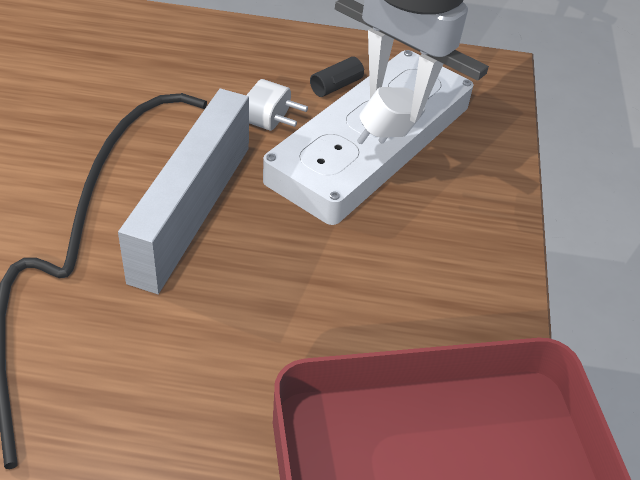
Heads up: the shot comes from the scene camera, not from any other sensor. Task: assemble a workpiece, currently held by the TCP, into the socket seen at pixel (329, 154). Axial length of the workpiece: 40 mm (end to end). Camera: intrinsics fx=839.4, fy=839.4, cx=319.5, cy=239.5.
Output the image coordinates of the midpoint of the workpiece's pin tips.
(370, 141)

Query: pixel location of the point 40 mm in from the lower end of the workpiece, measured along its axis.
(401, 99)

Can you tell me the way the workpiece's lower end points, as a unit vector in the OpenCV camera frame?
[-0.46, 0.59, 0.67]

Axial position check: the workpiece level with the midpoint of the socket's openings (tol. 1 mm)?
No

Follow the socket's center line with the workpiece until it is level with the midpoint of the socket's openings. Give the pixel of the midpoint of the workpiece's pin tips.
(367, 158)

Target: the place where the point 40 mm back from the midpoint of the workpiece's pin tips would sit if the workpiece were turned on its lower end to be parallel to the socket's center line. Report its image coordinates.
(377, 93)

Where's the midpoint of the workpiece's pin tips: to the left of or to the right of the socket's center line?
Right

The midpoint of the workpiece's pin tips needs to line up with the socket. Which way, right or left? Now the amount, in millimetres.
Left, 26 mm

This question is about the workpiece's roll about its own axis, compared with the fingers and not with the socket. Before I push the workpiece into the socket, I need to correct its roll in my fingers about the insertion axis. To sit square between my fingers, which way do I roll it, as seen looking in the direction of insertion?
Counterclockwise

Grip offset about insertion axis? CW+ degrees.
+20°

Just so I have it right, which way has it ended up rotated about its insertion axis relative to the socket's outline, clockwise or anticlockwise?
Clockwise

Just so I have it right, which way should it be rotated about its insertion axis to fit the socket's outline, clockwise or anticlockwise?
Anticlockwise

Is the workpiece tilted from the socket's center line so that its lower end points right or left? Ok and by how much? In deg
Left, 23 degrees

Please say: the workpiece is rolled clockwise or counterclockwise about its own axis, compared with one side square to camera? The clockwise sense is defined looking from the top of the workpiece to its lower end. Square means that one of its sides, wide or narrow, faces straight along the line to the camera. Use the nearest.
Clockwise

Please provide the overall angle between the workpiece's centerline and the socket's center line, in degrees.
23 degrees
